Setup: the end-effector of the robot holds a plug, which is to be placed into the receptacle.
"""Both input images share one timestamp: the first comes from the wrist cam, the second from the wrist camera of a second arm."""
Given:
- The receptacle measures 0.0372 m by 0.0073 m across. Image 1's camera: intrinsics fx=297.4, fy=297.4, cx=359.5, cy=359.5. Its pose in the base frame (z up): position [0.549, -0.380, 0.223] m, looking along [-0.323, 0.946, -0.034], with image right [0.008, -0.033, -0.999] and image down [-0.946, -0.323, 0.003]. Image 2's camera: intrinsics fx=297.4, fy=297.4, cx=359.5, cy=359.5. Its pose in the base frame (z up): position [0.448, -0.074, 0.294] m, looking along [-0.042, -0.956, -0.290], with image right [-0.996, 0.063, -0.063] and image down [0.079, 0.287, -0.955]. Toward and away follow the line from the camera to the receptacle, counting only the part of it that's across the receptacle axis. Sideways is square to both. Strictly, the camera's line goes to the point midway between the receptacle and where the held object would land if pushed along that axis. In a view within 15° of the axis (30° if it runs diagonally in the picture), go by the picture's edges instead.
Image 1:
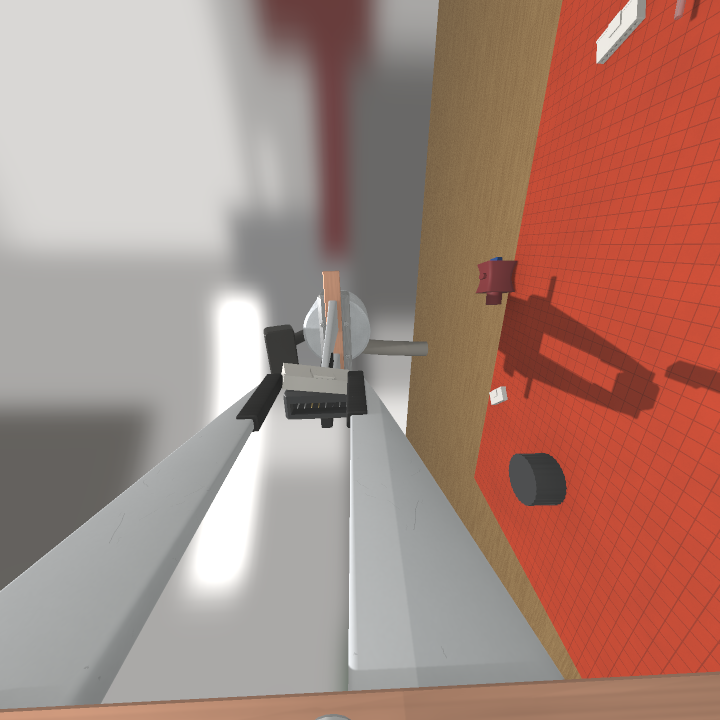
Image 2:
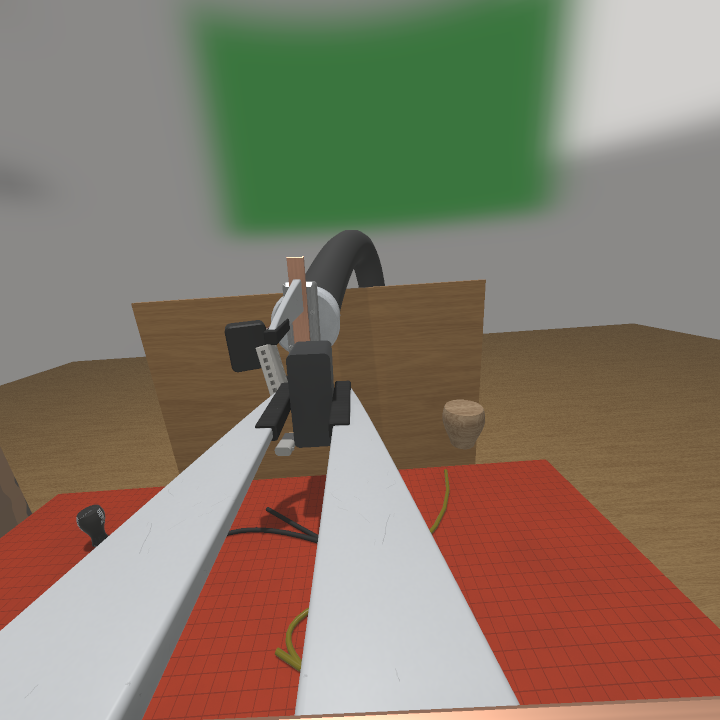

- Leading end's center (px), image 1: (316, 371)
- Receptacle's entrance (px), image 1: (321, 408)
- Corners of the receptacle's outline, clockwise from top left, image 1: (289, 403), (352, 401), (353, 412), (291, 414)
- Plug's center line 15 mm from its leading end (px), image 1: (321, 382)
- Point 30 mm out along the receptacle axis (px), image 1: (315, 436)
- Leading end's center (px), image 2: (271, 379)
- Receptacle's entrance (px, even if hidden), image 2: (318, 381)
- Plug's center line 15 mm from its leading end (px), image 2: (278, 376)
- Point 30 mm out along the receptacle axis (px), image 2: (321, 364)
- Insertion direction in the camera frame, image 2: [0.06, 0.29, -0.95]
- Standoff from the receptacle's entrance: 5.1 mm
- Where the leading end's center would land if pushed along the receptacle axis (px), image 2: (269, 382)
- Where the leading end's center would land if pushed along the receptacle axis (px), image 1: (317, 368)
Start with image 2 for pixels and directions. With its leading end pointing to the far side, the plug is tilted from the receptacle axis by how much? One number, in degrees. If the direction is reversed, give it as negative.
-14
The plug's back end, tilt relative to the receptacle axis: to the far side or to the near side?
Far side
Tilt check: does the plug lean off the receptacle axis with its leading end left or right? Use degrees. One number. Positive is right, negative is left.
-8
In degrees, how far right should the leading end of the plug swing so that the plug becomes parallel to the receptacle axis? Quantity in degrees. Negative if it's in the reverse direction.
8
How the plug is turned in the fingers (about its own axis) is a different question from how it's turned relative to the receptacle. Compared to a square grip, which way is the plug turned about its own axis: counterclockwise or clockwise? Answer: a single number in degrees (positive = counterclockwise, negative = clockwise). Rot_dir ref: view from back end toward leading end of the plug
-15
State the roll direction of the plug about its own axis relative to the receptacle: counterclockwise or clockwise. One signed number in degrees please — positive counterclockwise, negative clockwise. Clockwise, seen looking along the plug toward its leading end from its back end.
-14
